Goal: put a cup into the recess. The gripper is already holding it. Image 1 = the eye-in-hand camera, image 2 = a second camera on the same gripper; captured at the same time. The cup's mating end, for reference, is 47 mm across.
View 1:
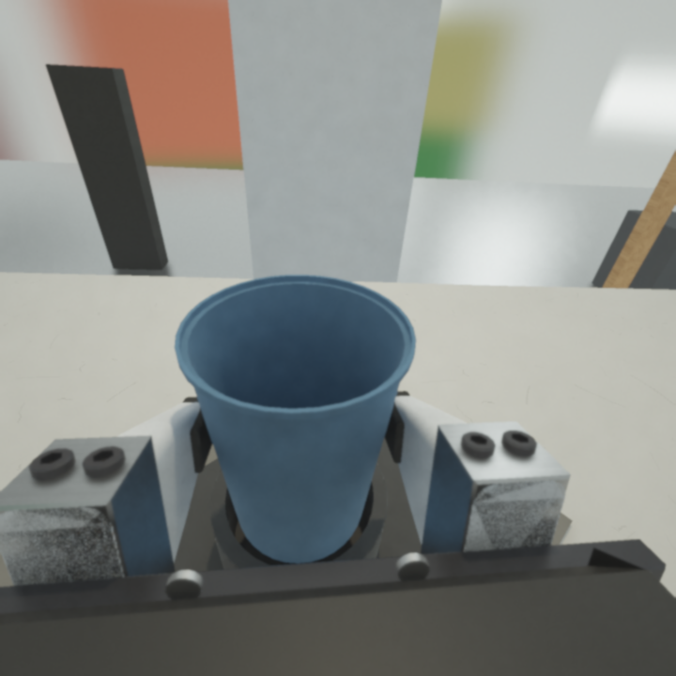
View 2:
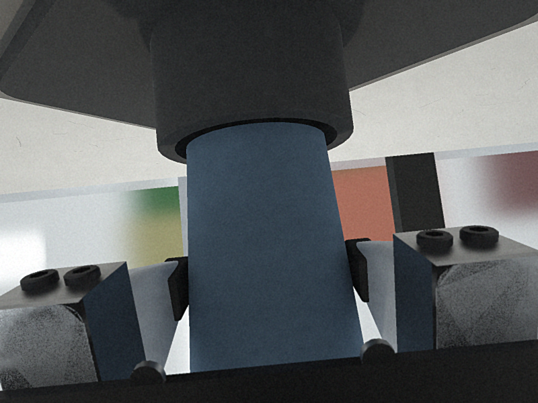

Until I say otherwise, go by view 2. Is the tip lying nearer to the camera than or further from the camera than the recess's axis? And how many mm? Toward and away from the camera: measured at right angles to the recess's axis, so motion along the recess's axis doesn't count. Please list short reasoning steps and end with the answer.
View 2: tip at (256, 146), recess at (257, 146)
View 1: tip at (301, 495), recess at (300, 488)
Let g be the gap along the axis, d the offset away from view 2's camera, and s the offset to the right in view 2
s ≈ -0.2 mm
In view 2 it looks -0.2 mm out along the axis: 0.96 g + 0.26 d = -0.2
In view 1 it looks -2.4 mm out along the axis: 0.53 g + 0.85 d + 0.04 s = -2.4
Solving: g = 0.7 mm, d = -3.2 mm
=> nearer, 3.2 mm
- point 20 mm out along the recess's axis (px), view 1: (300, 456)
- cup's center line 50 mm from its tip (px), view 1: (300, 401)
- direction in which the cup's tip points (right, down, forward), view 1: [-0.05, 0.82, 0.57]
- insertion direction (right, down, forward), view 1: [-0.05, 0.82, 0.57]
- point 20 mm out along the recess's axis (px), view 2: (262, 202)
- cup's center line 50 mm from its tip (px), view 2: (271, 293)
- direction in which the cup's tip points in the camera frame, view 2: [-0.10, -0.99, 0.09]
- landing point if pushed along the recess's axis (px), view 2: (256, 144)
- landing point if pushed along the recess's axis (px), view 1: (301, 496)
